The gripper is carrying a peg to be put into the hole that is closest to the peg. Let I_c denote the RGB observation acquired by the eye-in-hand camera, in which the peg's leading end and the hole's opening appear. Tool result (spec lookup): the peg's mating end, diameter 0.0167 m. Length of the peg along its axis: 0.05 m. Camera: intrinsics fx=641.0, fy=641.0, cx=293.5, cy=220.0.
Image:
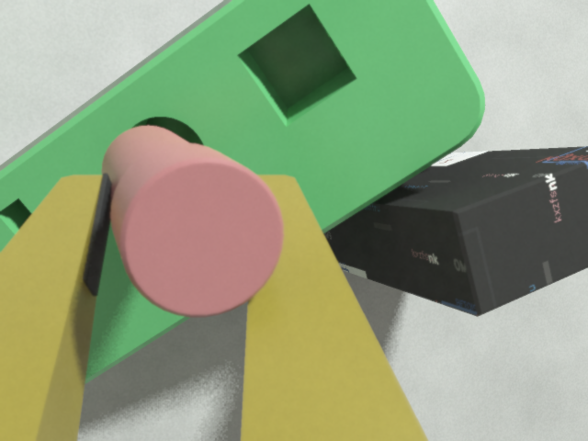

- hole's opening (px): [163, 160]
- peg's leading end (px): [148, 171]
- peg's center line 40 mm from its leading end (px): [189, 220]
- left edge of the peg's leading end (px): [101, 173]
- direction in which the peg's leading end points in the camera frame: [-0.34, -0.23, 0.91]
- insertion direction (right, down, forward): [0.00, -0.33, 0.95]
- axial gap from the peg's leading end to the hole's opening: 9.0 mm
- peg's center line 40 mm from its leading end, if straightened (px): [79, 251]
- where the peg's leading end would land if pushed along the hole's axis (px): [158, 159]

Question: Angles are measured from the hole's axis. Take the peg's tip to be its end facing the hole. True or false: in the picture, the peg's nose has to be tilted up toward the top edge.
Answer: True

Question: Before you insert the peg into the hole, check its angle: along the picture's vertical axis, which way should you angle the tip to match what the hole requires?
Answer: Up

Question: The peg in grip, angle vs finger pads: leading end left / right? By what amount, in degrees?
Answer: left, 20°

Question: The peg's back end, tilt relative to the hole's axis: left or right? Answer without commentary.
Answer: right

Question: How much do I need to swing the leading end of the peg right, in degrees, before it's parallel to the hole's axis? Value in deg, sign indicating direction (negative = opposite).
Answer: 20
